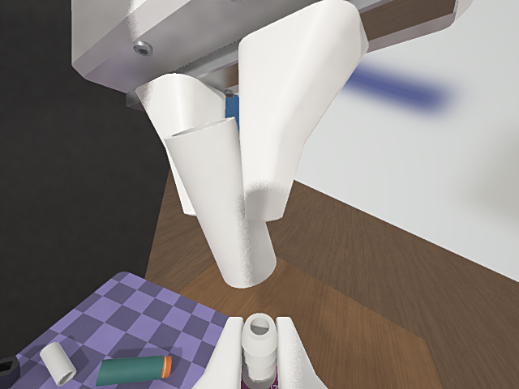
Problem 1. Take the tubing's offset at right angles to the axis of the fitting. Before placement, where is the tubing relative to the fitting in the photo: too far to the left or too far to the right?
It's too far to the left.
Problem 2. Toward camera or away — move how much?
3 mm toward the camera.
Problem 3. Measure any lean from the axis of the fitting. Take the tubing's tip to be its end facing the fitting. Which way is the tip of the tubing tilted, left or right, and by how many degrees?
Right, 15 degrees
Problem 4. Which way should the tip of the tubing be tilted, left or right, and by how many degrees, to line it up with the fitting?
Left, 15 degrees
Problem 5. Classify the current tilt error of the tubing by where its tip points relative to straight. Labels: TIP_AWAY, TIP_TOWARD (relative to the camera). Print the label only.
TIP_AWAY
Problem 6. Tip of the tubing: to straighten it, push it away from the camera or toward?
Toward
